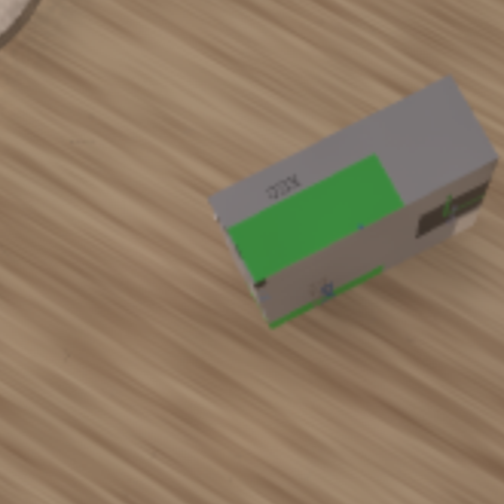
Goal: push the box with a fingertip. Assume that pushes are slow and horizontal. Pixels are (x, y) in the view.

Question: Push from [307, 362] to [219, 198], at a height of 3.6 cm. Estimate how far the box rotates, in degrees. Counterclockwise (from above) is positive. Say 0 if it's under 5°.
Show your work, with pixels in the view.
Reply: In the view, it goes mostly up.
The center of mass is at [353, 212]. Projected to the push's height, it's at [353, 193].
The push's line passes left of the center of mass.
Pushing up, left of the center of mass, turns it clockwise.
Answer: -39
